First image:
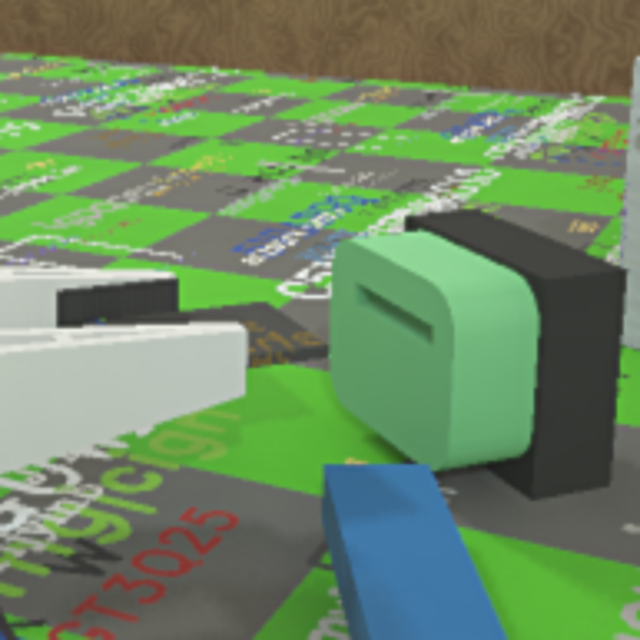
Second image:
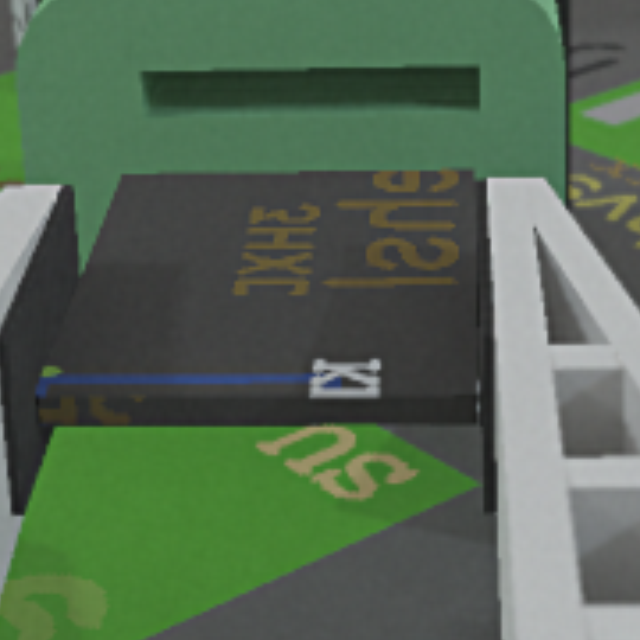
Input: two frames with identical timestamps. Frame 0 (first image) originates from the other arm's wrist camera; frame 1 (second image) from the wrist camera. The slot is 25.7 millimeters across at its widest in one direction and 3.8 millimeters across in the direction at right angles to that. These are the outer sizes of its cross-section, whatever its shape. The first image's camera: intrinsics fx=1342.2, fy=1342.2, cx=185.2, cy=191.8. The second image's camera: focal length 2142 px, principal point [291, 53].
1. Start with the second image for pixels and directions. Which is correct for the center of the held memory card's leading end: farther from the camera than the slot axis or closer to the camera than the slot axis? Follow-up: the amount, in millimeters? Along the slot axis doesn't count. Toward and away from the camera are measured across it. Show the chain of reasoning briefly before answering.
The second image: leading end at [298, 184], slot at [310, 92]
The first image: leading end at [296, 327], slot at [392, 313]
Let g be the gap along the axis, d the offset away from the second image's camera, and s the offset to the right in the second image
s ≈ 0.3 mm
In the second image it looks 6.3 mm out along the axis: 0.34 g + 0.94 d = 6.3
In the first image it looks 15.7 mm out along the axis: 0.88 g + 0.26 d - 0.4 s = 15.7
Solving: g = 17.9 mm, d = 0.2 mm
So: Farther, 0.2 mm
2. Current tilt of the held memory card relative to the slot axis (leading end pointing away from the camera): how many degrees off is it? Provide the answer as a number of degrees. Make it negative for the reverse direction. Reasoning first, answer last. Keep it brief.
If it were straight, the held memory card would be seen about 23° from end-on
It's seen about 23° from end-on
Its tail end leans 23 - 23 = 0°
So: 0
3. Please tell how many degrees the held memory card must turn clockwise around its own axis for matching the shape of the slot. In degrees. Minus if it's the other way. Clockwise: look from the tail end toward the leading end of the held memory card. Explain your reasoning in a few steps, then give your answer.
Across its leading end, its midline runs from [123, 186] to [475, 182]
Matched to the slot, that would run from [123, 186] to [475, 182]
So it's rolled about 0°
So: 0
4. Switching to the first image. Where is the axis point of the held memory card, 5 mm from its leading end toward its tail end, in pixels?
[268, 331]
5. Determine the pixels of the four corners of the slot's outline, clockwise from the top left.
[356, 282], [432, 326], [431, 348], [355, 302]
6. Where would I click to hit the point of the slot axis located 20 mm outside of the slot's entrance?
[284, 327]
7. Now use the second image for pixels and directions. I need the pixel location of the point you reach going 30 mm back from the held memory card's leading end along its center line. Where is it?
[258, 392]
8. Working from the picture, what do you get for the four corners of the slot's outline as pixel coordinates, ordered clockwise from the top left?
[140, 71], [479, 65], [480, 112], [143, 118]
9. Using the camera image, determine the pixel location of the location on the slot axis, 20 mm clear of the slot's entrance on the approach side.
[291, 193]
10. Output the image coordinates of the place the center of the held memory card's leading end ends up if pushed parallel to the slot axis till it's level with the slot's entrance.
[313, 95]
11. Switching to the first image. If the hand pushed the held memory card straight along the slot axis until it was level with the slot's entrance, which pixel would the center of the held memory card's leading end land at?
[393, 315]
